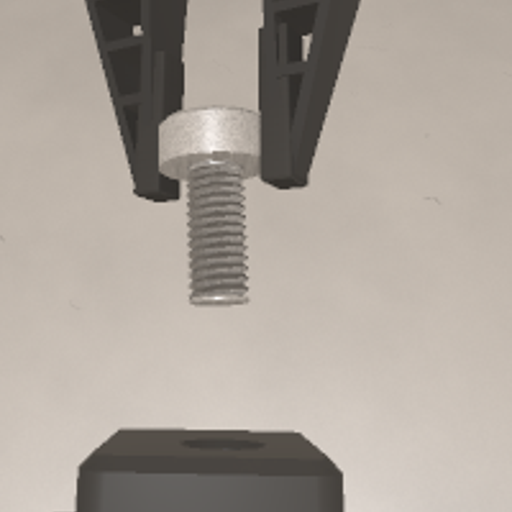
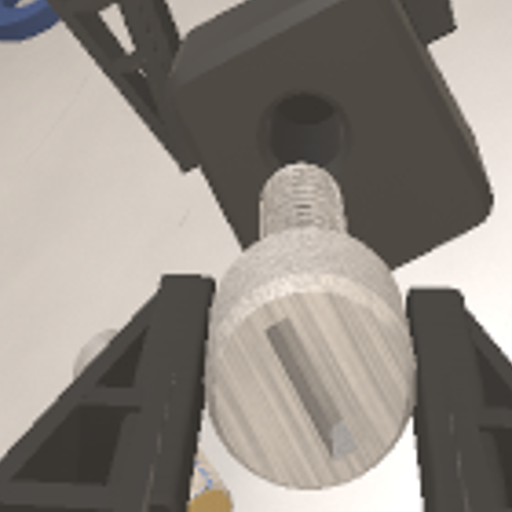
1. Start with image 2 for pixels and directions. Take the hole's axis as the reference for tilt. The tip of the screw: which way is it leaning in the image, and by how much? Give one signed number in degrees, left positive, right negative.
3°

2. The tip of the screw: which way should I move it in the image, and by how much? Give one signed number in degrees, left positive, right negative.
-3°

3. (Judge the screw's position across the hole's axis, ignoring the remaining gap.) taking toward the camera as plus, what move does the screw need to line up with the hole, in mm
-2.0 mm

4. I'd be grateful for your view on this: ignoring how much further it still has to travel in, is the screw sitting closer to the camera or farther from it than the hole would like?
closer
